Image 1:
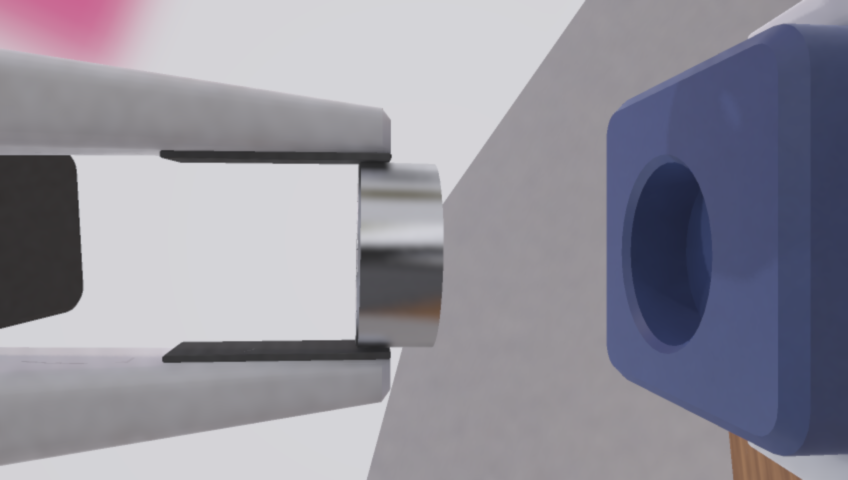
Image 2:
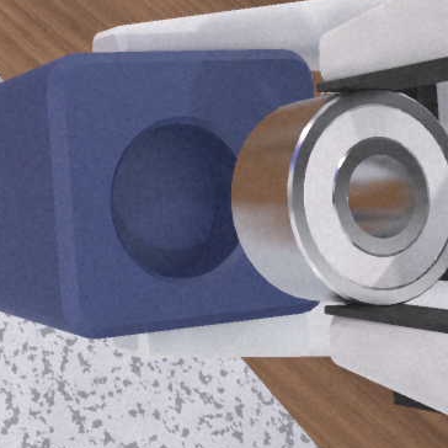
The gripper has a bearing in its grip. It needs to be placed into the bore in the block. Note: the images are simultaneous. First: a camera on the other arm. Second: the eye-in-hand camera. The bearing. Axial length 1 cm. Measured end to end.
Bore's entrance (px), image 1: (660, 253)
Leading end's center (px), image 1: (431, 255)
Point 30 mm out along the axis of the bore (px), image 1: (430, 254)
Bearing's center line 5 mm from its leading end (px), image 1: (392, 254)
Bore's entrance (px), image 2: (186, 200)
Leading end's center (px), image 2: (316, 199)
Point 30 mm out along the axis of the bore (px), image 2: (334, 196)
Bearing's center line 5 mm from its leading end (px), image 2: (349, 198)
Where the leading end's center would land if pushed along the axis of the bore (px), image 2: (174, 202)
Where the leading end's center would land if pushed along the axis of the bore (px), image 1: (653, 254)

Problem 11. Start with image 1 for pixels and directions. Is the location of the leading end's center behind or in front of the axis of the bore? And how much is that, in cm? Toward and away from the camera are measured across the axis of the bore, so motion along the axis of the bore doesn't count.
0.21 cm behind

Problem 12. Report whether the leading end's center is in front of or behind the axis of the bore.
Behind

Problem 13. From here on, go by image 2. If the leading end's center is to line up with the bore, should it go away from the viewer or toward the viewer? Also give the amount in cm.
0.21 cm away
